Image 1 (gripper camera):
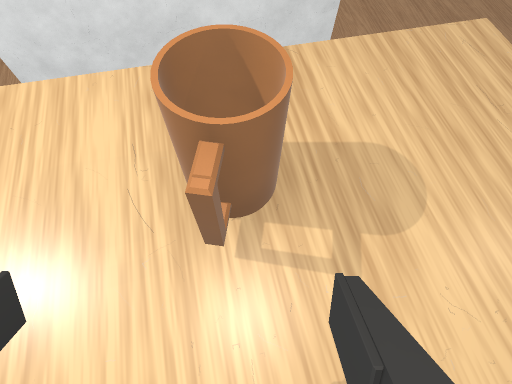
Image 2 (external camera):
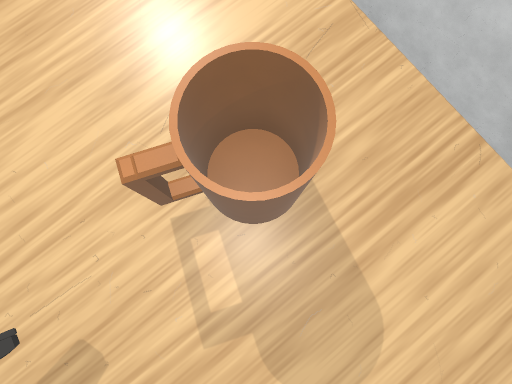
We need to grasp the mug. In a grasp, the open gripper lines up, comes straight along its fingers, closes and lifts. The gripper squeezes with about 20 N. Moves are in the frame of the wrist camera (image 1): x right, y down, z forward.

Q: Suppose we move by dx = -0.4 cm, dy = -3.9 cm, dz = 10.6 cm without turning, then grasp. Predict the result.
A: It's held firmly, and lifts cleanly.

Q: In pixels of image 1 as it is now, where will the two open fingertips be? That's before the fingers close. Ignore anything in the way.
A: [143, 177] and [284, 178]

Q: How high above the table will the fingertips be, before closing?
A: 4.0 cm

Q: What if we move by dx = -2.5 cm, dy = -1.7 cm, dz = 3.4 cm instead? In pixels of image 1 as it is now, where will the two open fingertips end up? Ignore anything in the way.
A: [22, 223] and [247, 225]

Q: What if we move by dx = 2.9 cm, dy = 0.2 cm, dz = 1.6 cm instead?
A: [143, 286] and [406, 288]

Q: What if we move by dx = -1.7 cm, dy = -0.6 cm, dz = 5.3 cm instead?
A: [73, 244] and [266, 245]

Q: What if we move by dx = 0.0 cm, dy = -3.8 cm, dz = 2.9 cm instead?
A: [78, 170] and [312, 172]

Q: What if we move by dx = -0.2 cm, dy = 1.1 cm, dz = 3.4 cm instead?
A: [81, 295] and [306, 296]

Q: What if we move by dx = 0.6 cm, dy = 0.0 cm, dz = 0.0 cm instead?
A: [39, 296] and [351, 297]
